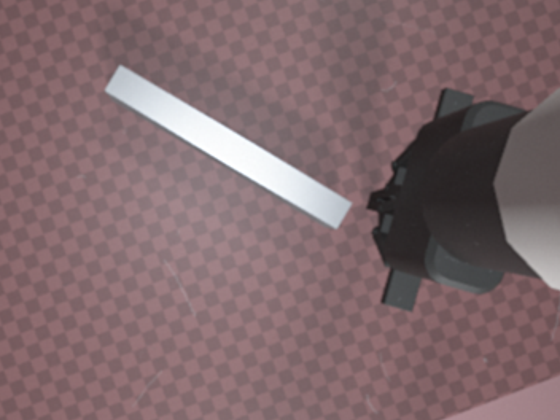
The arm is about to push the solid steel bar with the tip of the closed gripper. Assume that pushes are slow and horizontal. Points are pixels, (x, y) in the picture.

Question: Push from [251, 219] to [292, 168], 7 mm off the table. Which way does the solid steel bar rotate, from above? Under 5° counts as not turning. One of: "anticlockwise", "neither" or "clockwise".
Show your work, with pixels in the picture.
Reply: In the picture, it goes mostly up.
The center of mass is at [226, 149].
The push's line passes right of the center of mass.
Pushing up, right of the center of mass, turns it counterclockwise.
Answer: anticlockwise
